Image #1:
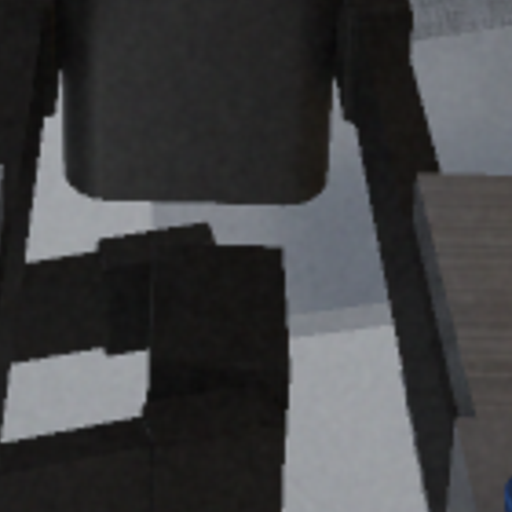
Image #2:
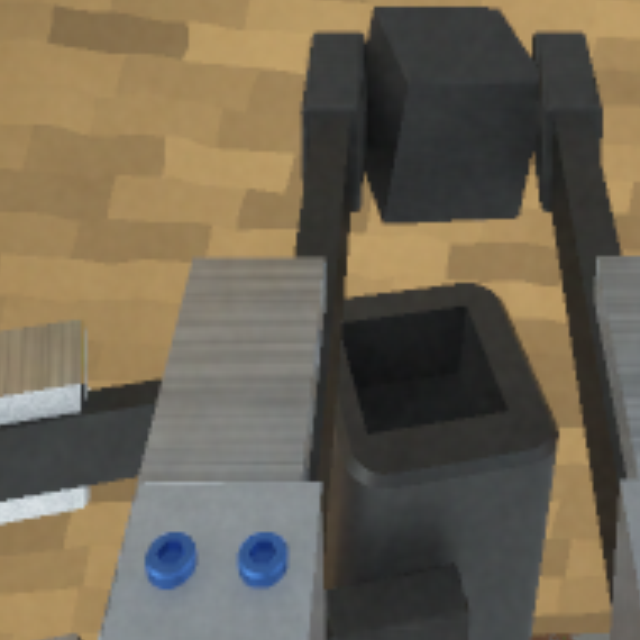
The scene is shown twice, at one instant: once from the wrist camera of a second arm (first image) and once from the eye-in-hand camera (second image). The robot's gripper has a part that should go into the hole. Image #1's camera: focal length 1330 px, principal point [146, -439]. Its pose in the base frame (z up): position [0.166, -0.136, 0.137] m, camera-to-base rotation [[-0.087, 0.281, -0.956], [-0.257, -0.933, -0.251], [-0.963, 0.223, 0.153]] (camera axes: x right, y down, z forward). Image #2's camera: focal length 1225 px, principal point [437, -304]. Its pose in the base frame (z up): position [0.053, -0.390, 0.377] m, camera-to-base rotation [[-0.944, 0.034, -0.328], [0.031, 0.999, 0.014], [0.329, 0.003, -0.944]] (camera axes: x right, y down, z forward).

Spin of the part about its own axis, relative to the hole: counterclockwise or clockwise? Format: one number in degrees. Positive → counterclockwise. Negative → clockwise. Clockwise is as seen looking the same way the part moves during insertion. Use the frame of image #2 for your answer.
0.6
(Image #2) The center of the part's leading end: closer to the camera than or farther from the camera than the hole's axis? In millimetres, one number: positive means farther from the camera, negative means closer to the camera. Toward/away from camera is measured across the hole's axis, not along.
3
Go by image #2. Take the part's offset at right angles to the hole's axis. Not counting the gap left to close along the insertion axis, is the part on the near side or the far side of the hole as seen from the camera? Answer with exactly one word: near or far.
far
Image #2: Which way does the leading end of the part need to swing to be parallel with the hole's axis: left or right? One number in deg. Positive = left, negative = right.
-4.6
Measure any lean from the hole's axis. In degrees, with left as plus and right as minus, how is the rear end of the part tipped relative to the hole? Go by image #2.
-4.6°
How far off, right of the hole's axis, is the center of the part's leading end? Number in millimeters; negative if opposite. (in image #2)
-1
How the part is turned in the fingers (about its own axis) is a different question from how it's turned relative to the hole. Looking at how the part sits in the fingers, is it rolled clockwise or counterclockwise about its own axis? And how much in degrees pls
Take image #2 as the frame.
Counterclockwise, 15.7 deg
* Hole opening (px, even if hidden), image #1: [201, 130]
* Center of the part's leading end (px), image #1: [218, 300]
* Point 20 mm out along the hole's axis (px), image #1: [198, 231]
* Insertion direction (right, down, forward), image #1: [0.01, -0.95, -0.31]
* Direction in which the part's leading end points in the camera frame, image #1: [0.00, -0.92, -0.39]
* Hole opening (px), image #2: [420, 365]
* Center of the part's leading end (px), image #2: [431, 178]
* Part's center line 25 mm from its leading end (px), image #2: [457, 42]
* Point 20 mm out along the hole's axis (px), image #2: [430, 265]
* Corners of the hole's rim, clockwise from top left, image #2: [338, 323], [466, 305], [508, 411], [367, 434]
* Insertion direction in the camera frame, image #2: [-0.09, 0.96, 0.26]
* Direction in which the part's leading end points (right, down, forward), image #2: [-0.17, 0.96, 0.23]
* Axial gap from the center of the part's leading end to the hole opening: 34 mm
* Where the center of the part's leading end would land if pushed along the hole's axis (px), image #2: [414, 350]
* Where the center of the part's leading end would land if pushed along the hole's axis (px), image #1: [223, 131]
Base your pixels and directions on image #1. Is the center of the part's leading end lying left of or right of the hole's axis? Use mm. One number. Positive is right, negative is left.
3
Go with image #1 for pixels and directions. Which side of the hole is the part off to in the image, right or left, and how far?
Right, 3 mm
